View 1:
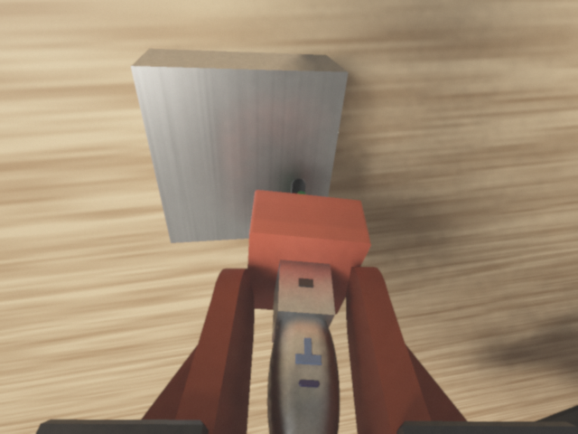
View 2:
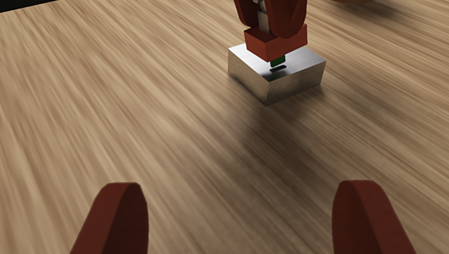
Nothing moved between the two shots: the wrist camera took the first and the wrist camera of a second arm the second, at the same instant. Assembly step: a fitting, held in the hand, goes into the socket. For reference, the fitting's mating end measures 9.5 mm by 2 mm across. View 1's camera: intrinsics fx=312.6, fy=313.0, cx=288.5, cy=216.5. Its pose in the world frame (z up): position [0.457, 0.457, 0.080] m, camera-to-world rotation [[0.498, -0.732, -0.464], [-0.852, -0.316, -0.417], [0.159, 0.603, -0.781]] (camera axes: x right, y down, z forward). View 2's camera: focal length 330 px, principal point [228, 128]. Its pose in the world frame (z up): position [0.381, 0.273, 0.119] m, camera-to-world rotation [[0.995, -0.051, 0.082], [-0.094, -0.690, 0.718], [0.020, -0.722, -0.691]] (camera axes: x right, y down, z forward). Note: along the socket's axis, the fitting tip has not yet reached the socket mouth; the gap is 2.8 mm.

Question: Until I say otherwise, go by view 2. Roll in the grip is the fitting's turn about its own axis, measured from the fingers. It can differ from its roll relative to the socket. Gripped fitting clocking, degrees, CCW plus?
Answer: -9°

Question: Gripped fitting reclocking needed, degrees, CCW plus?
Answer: +9°

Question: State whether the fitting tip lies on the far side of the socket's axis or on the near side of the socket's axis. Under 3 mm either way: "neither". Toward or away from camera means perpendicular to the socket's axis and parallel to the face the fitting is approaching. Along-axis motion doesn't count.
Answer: neither

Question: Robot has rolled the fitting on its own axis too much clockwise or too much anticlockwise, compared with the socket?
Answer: clockwise

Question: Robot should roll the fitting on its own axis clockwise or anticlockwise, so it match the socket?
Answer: anticlockwise

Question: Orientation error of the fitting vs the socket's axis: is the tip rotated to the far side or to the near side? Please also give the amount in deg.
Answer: Near side, 1°

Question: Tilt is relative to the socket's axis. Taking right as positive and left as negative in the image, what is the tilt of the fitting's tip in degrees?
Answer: 12°

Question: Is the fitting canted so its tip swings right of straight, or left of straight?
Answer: Right
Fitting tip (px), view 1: [298, 205]
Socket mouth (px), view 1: [297, 197]
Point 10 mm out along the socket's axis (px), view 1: [305, 222]
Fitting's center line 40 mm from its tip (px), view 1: [302, 385]
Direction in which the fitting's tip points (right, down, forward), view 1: [0.01, -0.71, 0.70]
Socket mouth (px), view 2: [278, 68]
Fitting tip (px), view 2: [278, 64]
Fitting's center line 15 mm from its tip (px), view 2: [275, 38]
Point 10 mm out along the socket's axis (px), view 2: [280, 52]
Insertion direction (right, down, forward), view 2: [-0.02, 0.72, 0.69]
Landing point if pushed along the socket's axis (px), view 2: [277, 68]
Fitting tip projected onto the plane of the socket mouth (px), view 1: [296, 199]

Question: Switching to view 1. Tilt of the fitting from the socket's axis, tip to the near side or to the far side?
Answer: Near side

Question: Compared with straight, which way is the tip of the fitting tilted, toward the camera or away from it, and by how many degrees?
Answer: Toward the camera, 5°
